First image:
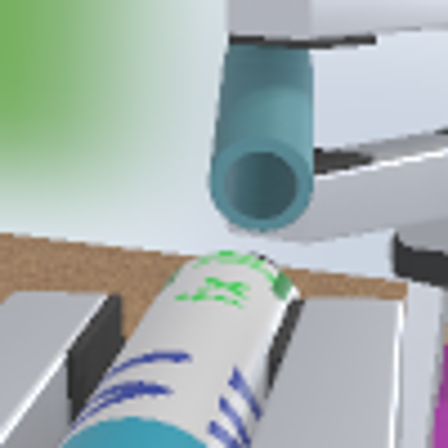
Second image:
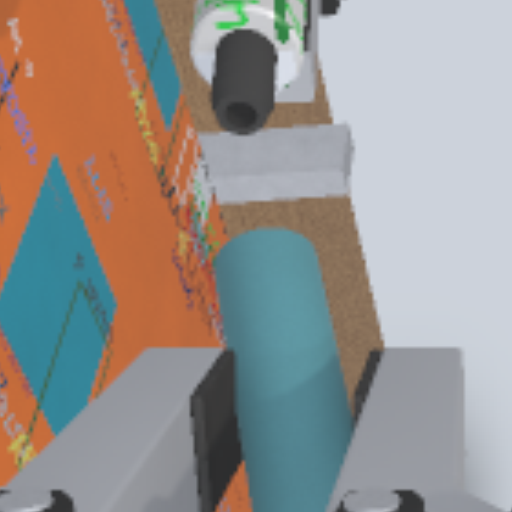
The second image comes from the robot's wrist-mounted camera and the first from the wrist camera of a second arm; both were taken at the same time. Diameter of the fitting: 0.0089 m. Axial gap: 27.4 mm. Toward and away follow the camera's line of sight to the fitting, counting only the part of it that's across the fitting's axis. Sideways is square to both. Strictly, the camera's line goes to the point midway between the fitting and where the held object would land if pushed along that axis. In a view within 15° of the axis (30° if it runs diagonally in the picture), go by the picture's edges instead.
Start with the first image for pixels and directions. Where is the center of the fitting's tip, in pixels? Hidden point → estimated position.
(252,283)
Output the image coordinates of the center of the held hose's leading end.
(261,185)
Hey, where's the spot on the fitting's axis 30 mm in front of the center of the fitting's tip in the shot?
(287,213)
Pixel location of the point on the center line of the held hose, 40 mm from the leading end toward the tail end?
(267,74)
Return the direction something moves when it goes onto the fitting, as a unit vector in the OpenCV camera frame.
[-0.03, 0.34, -0.94]
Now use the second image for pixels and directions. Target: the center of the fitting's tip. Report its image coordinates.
(240,115)
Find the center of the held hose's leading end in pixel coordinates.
(265,262)
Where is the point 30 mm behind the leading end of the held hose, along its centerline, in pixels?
(301,454)
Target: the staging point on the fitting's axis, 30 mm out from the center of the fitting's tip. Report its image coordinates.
(226,260)
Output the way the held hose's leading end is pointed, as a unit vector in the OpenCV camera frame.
[-0.24, -0.79, 0.56]
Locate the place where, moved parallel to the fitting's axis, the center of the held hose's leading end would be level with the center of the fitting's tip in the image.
(274,130)
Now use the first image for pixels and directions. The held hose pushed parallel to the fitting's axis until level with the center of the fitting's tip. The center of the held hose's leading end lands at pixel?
(225,245)
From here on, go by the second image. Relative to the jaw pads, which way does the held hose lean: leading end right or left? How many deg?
left, 14.7 degrees
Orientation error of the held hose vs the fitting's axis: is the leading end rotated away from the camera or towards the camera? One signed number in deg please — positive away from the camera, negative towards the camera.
-4.4
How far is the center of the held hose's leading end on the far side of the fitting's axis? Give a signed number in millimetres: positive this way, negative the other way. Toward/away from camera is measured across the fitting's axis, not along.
2
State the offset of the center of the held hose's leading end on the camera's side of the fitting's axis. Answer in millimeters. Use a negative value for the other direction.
-2
